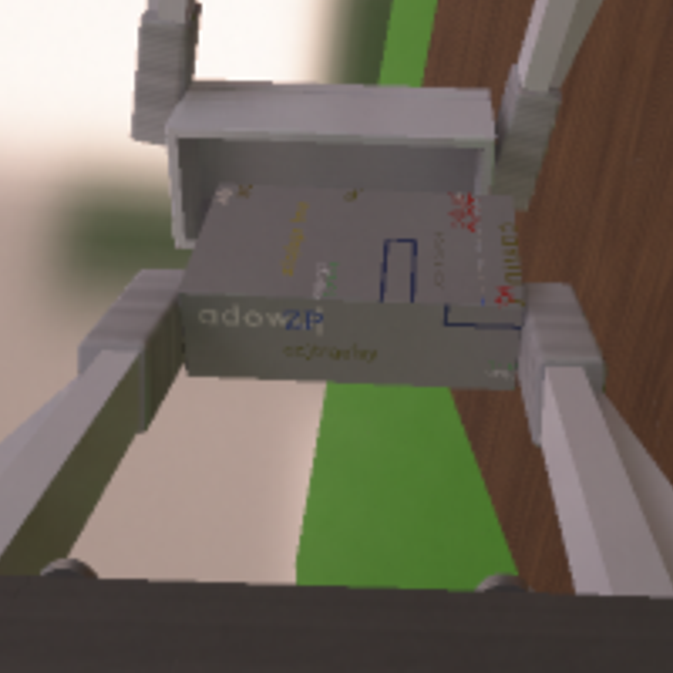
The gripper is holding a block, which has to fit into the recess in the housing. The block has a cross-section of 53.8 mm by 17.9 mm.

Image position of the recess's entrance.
[330, 195]

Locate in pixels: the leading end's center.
[365, 228]

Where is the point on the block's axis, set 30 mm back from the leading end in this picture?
[350, 342]

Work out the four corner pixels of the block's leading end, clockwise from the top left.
[219, 182], [512, 195], [504, 272], [225, 260]

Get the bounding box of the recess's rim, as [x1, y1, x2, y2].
[176, 137, 483, 251]

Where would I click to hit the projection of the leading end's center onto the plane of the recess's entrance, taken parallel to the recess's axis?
[369, 194]

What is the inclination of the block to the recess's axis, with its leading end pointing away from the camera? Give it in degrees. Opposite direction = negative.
-3

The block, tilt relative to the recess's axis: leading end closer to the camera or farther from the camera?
Closer

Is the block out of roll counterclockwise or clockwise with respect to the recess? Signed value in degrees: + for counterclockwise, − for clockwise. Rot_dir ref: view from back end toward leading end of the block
0

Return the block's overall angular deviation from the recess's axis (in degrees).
3°
